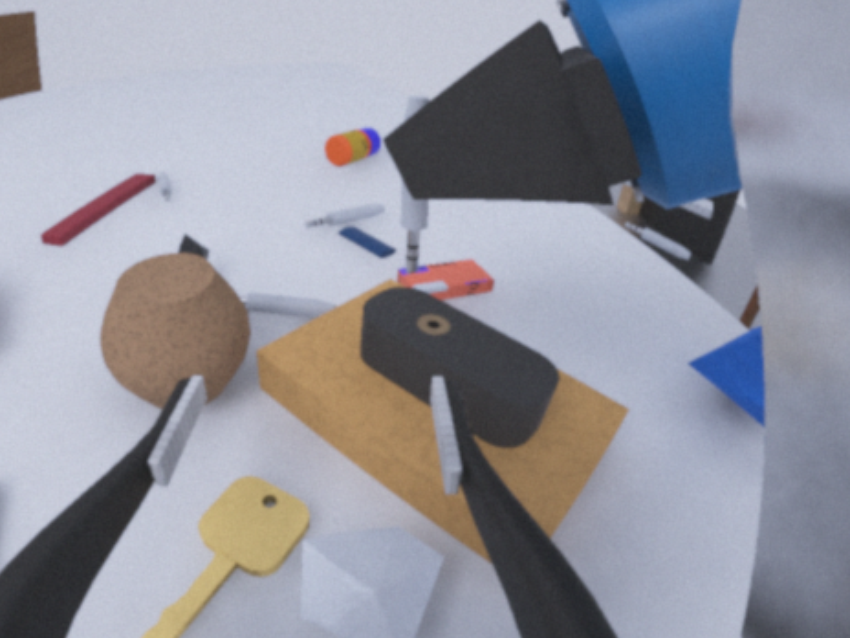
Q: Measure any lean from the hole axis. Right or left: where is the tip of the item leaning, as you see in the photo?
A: right
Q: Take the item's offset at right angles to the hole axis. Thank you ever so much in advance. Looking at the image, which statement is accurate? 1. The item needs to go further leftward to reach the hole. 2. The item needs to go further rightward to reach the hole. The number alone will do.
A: 2
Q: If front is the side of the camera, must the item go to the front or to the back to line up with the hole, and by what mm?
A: To the front, 7 mm.
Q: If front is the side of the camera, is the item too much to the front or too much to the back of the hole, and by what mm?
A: Too much to the back, 7 mm.
